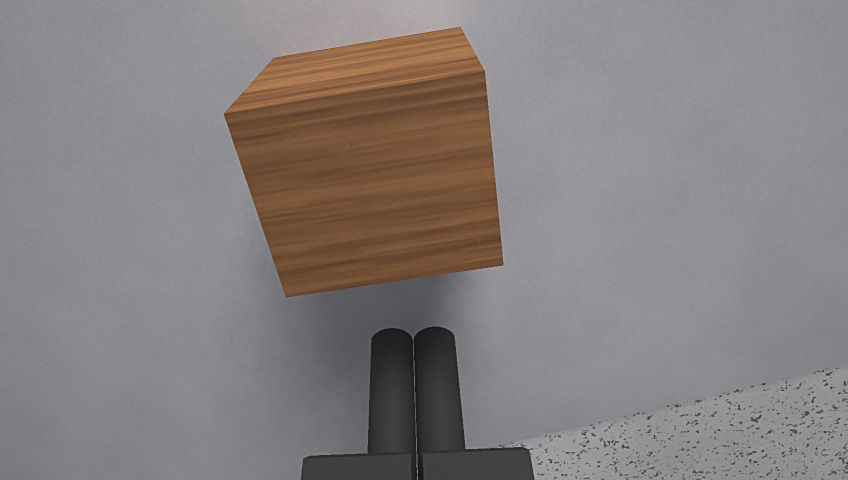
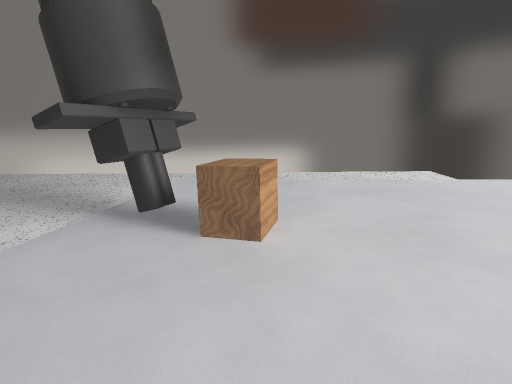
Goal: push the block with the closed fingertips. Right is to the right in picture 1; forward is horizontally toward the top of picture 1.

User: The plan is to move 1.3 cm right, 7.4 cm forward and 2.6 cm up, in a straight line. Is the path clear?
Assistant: No.

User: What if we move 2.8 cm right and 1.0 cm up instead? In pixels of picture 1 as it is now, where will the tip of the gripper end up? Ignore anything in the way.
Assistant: (535, 374)

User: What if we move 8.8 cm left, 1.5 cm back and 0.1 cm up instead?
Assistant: (61, 403)
